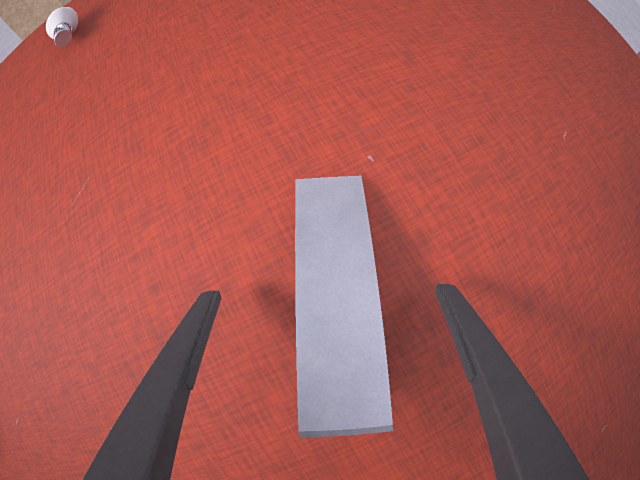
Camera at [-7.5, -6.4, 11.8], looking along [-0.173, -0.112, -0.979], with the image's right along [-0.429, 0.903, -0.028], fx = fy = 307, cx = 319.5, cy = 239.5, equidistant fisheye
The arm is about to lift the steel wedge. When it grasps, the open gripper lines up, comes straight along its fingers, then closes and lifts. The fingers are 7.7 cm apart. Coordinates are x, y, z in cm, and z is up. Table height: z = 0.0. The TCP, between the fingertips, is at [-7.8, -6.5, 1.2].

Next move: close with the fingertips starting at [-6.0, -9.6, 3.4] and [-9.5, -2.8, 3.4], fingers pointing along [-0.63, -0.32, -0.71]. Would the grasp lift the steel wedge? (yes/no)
no
